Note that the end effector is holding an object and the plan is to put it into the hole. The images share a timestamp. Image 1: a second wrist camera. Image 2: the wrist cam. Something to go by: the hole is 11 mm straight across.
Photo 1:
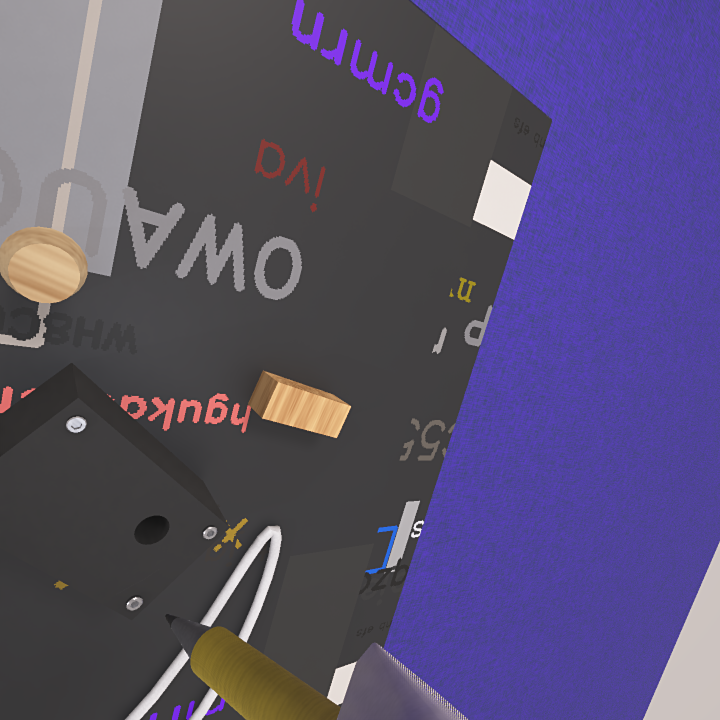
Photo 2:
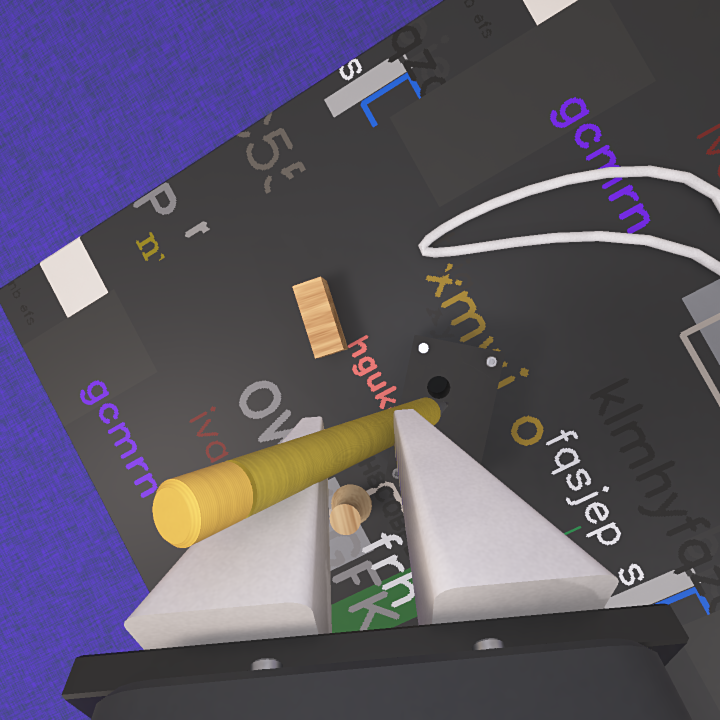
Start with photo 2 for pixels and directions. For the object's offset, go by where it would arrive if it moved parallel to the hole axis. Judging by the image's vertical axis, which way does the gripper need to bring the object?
Up
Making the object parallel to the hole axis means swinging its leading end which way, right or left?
Left
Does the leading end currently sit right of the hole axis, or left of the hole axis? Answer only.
Right
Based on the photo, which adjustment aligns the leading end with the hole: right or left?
Left
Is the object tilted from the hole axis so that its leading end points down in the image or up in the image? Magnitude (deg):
Up, 1°
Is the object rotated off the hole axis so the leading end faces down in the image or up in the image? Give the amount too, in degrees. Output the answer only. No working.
Up, 1°
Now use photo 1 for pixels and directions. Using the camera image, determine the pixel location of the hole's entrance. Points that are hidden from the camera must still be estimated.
(152, 530)
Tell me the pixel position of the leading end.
(166, 615)
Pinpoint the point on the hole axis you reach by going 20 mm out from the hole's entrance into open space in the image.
(164, 568)
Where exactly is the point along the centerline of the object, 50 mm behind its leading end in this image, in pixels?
(283, 707)
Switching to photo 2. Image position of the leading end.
(447, 403)
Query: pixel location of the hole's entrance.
(438, 387)
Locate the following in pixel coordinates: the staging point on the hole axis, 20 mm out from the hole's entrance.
(440, 391)
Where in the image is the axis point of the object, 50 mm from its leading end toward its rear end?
(394, 425)
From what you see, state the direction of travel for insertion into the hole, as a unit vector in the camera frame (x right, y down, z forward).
[0.13, -0.04, 0.99]
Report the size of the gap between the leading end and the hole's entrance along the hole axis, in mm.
38.7 mm
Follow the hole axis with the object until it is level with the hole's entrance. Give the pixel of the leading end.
(442, 393)
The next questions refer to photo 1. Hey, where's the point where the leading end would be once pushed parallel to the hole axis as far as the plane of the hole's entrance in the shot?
(141, 532)
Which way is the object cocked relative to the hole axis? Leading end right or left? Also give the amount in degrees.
Left, 17°
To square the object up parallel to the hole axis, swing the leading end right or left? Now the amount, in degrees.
Right, 17°
